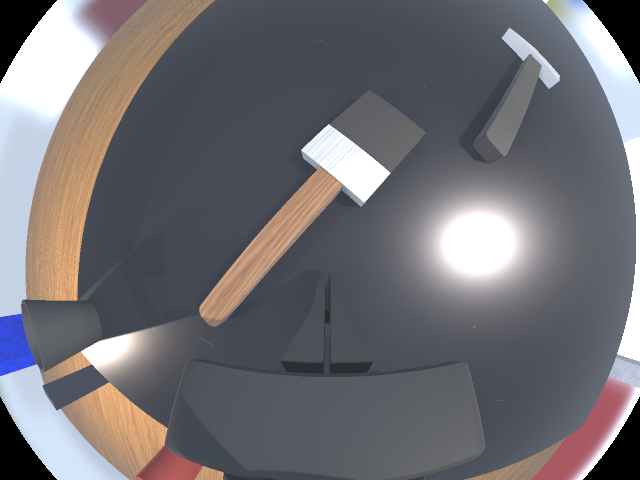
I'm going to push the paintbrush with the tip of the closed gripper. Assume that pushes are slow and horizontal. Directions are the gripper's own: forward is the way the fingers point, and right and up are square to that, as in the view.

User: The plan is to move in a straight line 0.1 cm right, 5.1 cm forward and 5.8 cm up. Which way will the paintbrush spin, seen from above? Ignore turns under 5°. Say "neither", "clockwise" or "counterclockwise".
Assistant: neither
